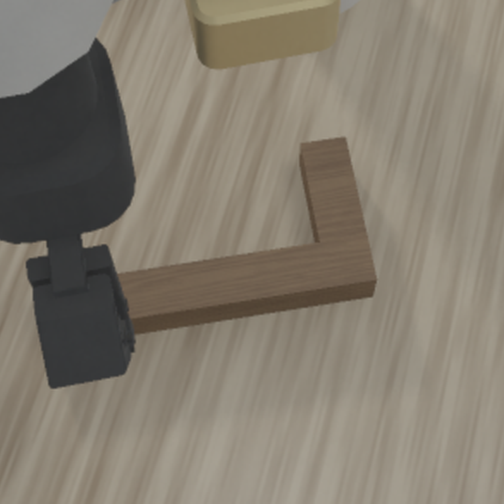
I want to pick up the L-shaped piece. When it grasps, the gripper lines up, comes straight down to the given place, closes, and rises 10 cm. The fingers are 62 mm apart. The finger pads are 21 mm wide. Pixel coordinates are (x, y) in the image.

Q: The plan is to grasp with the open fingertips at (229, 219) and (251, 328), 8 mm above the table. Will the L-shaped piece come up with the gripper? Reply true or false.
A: true
